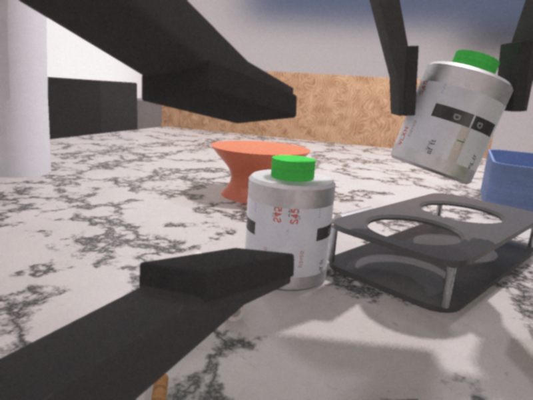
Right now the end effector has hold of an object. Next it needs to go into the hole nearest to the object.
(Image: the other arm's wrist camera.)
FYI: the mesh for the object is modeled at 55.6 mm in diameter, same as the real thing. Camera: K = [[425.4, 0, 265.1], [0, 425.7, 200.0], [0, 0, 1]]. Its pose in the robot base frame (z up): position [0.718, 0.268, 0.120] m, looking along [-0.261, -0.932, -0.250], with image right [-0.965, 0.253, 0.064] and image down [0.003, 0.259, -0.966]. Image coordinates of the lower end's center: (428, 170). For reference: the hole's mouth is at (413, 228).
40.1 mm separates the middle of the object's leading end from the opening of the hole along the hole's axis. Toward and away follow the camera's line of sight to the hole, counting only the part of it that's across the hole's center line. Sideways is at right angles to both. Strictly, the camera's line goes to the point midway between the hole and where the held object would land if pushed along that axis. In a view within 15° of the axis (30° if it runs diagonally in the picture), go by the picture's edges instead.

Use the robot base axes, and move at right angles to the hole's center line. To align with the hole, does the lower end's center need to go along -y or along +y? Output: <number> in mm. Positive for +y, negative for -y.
3.8
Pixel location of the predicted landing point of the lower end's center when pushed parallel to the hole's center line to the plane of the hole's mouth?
(419, 226)
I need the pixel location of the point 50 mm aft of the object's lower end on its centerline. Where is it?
(458, 100)
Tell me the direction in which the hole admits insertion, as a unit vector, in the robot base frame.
[0.00, 0.00, -1.00]
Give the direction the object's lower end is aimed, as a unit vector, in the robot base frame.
[0.27, -0.03, -0.96]
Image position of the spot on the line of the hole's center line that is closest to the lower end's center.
(422, 171)
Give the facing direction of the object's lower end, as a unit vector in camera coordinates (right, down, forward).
[-0.33, 0.92, 0.20]
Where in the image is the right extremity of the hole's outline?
(461, 236)
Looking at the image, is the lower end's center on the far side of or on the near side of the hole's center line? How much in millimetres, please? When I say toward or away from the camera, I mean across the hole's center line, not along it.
Hard to tell from this view: probably between 5.0 mm to the far side and 16.0 mm to the far side. I'd look again from closer, or from another side.
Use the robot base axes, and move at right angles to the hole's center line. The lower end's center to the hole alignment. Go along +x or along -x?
+x
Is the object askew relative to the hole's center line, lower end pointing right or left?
Left
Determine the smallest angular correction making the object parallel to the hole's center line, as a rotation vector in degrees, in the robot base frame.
[2, 16, 0]
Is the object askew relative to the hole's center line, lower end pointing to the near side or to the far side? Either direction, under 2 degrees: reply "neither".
Near side
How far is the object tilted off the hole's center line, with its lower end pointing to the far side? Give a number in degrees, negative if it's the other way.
-8
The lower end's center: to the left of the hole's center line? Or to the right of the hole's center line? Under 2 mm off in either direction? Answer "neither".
Right
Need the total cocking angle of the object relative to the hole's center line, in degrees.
16 degrees
